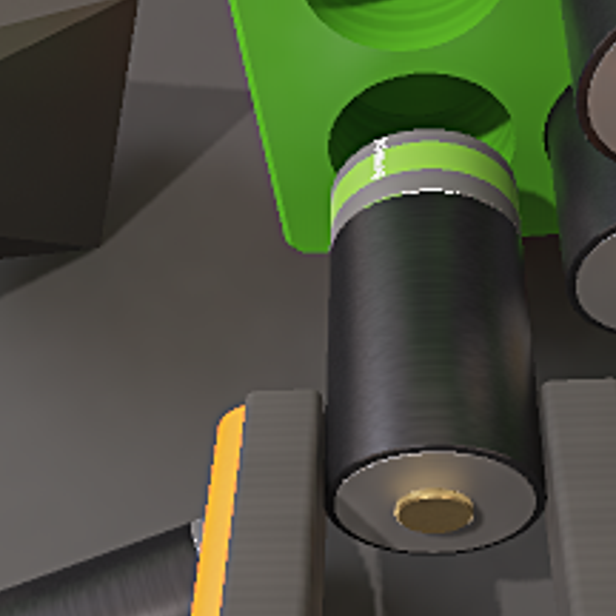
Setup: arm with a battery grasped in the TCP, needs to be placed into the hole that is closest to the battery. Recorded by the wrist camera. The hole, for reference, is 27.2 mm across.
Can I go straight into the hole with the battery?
Yes. It's lined up and straight, so guide it straight in.

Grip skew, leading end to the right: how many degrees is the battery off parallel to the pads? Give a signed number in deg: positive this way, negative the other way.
0
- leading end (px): (423, 197)
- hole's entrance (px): (420, 147)
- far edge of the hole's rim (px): (423, 211)
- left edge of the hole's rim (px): (328, 152)
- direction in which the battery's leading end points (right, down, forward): [0.05, -0.82, 0.57]
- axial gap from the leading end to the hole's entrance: 10.0 mm
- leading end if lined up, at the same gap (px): (422, 196)
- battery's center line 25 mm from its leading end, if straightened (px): (428, 337)
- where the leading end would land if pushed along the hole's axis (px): (421, 147)
